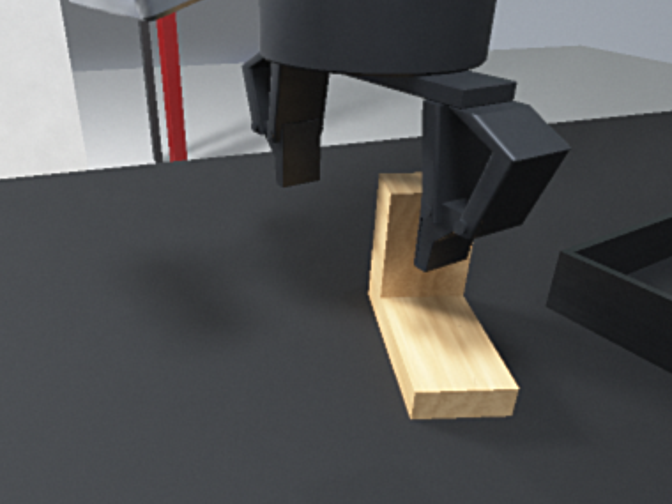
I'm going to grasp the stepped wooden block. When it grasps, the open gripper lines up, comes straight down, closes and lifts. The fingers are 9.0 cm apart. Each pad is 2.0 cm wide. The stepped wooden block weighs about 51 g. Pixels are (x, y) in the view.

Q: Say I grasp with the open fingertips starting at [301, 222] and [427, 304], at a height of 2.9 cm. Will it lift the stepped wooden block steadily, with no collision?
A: No
